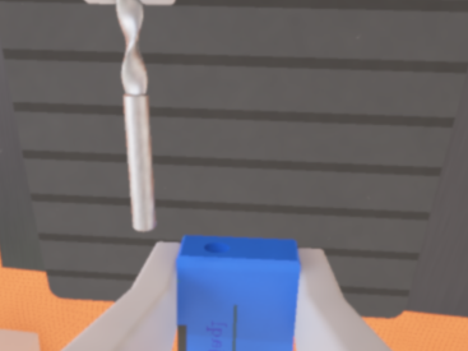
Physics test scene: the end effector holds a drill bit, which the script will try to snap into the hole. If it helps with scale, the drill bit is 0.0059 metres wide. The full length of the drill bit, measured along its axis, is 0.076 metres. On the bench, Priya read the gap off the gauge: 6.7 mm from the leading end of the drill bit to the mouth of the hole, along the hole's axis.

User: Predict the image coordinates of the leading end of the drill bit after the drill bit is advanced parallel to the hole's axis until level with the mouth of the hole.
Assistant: (145, 251)
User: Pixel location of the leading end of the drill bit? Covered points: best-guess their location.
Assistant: (144, 228)
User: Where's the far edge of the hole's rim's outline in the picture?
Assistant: (215, 242)
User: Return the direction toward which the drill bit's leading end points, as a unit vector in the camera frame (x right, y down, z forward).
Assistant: [0.02, 0.93, 0.37]
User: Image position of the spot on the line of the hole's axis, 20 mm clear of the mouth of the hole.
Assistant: (218, 176)
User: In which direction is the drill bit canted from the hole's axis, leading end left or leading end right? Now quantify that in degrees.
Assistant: Right, 2 deg
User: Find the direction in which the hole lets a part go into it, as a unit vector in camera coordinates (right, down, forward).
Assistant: [-0.01, 0.92, 0.39]
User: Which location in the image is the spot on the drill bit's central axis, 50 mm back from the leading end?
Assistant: (130, 21)
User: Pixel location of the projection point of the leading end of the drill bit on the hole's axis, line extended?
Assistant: (217, 224)
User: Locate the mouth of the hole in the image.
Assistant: (216, 247)
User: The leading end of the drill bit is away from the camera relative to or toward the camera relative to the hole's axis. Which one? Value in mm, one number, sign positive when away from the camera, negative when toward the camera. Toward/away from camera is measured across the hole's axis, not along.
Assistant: -2.1
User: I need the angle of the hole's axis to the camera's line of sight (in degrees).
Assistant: 66 deg
